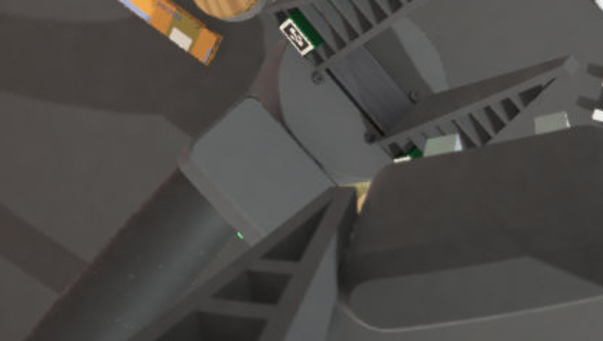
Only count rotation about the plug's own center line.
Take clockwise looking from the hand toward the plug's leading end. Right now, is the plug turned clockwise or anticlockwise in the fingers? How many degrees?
anticlockwise, 13°
